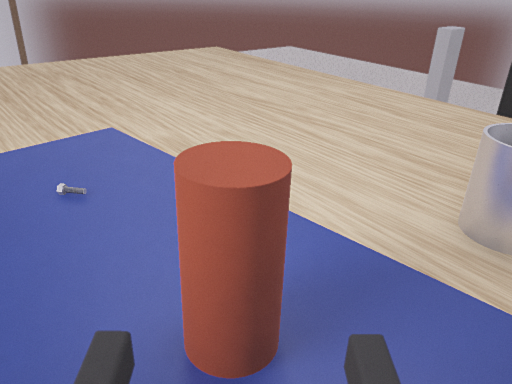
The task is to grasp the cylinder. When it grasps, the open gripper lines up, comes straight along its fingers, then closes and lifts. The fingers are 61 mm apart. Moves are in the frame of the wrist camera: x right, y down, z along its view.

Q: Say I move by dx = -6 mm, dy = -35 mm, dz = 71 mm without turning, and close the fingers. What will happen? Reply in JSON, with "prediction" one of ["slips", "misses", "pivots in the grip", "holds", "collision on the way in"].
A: {"prediction": "slips"}

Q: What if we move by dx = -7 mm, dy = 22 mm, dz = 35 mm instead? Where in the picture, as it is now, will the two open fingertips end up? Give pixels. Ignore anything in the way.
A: (141, 373) and (307, 375)

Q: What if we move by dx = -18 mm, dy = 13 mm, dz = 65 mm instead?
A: (134, 324) and (274, 326)

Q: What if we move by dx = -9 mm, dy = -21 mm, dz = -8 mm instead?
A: (92, 280) and (319, 283)
